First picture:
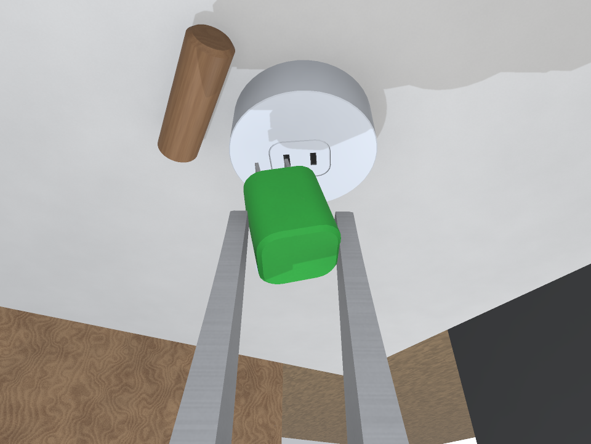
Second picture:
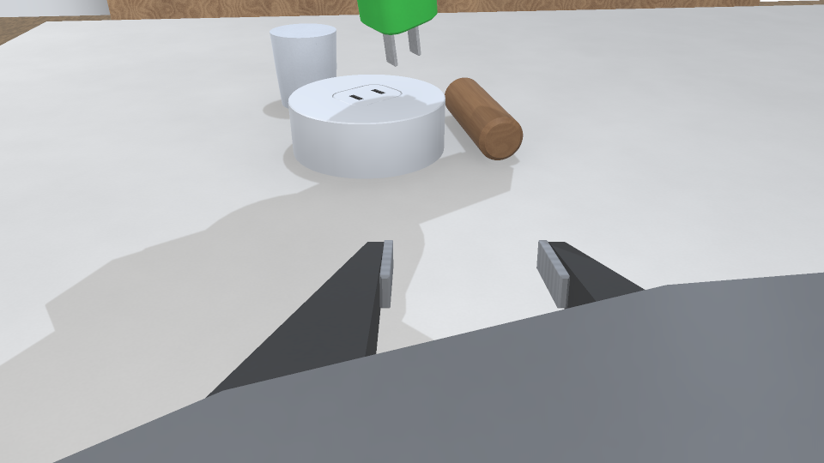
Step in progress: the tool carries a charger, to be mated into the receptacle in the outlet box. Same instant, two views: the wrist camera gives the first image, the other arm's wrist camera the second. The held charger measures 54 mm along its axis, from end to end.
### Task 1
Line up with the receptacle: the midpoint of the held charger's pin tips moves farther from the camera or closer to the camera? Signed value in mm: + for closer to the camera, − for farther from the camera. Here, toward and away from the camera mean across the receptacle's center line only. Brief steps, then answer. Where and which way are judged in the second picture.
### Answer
The second picture: leading end at (404, 58), receptacle at (367, 94)
The first picture: leading end at (271, 166), receptacle at (300, 159)
Let g be the gap along the axis, d the offset away from the second picture's camera, and s the offset to the right in the second picture
s ≈ 16.6 mm
In the second picture it looks 14.8 mm out along the axis: 0.95 g + 0.3 d - 0.01 s = 14.8
In the first picture it looks -12.4 mm across the axis (right is positive): -0.59 d - 0.81 s = -12.4
Solving: g = 16.3 mm, d = -1.8 mm
Final answer: -1.8
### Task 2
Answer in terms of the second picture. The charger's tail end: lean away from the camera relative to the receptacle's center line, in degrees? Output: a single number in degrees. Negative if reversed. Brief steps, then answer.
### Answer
If it were straight, the charger would be seen about 76° from end-on
It's seen about 63° from end-on
Its tail end leans 76 - 63 = 13° closer to the camera, so its leading end points farther from the camera
Final answer: -13
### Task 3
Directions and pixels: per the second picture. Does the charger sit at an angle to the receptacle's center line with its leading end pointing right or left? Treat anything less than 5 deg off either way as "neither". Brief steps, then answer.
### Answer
Leading end at (404, 58)
20 mm back along its center line: (398, 14)
If it were straight, that would be at (403, 11)
The difference has a component of 5.5 px left
At about 2.39 px/mm, that's 5.5 / 2.39 = 2.3 mm
Its tail end leans asin(2.3 / 20) = 7° that way, so its leading end points right
Final answer: right
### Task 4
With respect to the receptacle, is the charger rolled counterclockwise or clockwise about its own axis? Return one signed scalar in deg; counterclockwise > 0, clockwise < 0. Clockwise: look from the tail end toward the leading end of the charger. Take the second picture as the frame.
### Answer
-6
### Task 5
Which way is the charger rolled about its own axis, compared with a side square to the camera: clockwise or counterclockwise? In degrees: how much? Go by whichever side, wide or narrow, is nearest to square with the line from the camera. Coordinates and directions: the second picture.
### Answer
counterclockwise, 33 deg
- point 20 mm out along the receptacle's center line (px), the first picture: (300, 190)
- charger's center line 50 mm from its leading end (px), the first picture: (297, 251)
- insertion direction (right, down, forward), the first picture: [0.00, -0.78, 0.63]
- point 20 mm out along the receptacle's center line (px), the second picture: (365, 49)
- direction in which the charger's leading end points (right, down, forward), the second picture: [0.10, 0.72, 0.68]
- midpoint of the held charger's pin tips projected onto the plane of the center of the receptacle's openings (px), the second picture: (404, 95)
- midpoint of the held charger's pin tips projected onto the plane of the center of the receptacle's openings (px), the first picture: (272, 141)
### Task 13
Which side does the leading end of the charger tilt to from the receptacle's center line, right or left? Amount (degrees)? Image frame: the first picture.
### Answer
left, 13 deg
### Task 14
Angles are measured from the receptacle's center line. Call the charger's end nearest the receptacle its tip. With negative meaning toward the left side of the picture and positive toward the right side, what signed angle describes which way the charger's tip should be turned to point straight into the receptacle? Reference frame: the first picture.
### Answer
+13°
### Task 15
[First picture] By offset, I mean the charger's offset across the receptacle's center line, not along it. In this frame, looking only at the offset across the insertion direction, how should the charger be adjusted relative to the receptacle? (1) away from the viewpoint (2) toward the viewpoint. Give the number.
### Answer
1
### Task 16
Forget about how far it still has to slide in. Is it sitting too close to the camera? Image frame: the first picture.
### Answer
Yes
